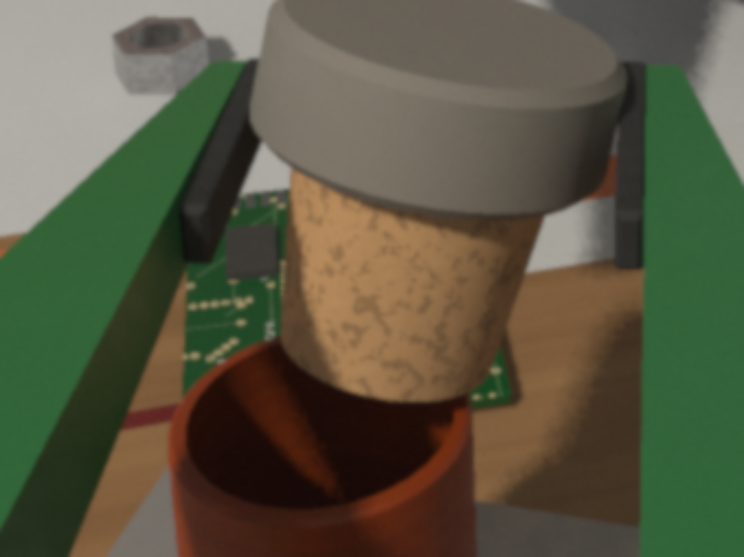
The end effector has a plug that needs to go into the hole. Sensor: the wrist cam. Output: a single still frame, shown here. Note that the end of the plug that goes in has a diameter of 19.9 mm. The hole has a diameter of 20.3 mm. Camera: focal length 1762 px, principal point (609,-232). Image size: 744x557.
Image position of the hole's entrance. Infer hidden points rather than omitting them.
(321,415)
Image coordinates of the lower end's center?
(387,345)
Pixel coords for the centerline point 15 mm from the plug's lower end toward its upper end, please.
(424,166)
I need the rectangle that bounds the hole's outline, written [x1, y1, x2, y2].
[185, 334, 454, 509]
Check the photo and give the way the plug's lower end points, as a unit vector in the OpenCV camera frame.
[-0.21, 0.97, 0.13]
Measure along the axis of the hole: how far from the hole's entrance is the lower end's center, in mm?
2 mm
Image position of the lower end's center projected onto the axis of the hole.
(319,388)
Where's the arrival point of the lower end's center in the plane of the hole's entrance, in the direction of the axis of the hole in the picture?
(388,372)
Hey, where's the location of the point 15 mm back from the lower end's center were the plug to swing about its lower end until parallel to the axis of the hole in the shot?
(379,178)
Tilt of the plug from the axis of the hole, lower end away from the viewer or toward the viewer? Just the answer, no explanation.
toward
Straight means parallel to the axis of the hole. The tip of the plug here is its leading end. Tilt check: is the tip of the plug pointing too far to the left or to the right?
left
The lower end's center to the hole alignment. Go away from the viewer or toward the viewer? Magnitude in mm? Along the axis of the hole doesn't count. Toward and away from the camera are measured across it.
4 mm toward
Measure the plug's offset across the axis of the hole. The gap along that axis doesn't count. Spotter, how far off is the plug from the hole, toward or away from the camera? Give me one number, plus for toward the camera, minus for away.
-4 mm
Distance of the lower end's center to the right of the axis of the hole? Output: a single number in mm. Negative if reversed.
+5
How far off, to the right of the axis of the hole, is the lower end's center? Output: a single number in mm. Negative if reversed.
+5
